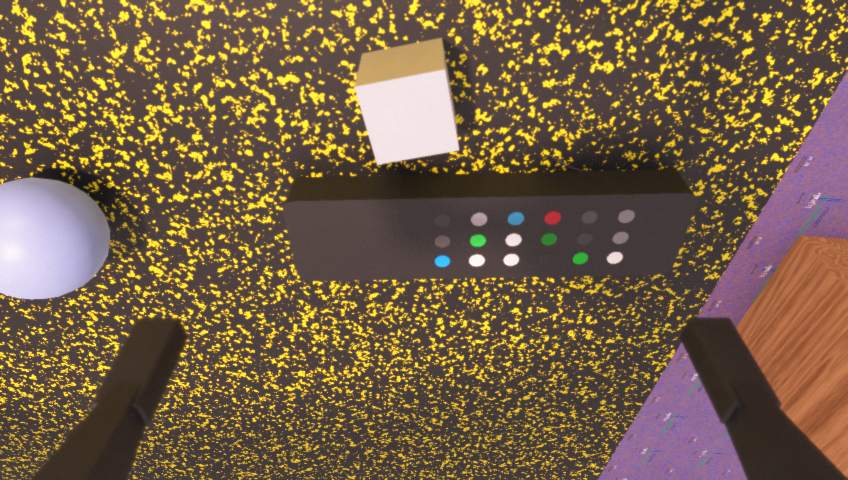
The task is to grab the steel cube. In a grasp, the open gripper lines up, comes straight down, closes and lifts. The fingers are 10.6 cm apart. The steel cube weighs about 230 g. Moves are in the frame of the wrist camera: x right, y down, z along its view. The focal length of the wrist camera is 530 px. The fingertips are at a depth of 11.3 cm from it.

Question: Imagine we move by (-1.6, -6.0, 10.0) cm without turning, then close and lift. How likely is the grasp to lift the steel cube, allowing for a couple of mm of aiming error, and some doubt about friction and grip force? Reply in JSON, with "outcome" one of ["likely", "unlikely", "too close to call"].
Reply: {"outcome": "unlikely"}
